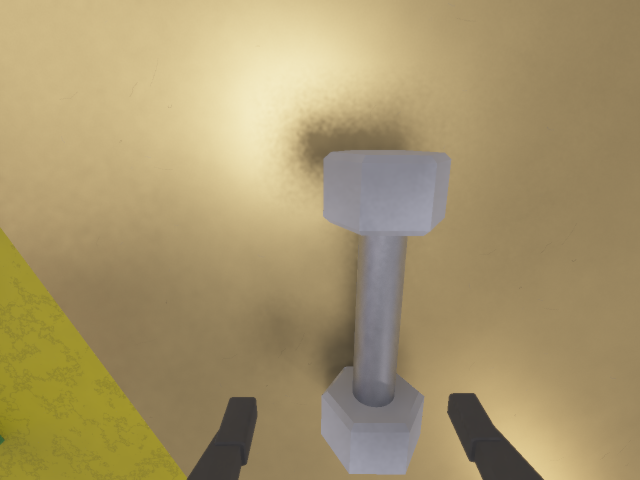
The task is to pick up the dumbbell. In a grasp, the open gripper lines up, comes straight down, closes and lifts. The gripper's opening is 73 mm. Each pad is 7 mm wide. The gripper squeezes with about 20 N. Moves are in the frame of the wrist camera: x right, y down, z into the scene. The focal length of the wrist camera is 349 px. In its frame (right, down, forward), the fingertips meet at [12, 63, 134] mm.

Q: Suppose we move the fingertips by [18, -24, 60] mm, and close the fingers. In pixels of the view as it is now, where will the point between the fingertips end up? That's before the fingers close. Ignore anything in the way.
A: [375, 310]

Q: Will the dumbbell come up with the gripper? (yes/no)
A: yes

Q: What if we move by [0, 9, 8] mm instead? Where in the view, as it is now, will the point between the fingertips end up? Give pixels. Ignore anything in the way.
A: [350, 418]

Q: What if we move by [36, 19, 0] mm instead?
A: [447, 454]

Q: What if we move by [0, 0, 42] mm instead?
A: [344, 365]
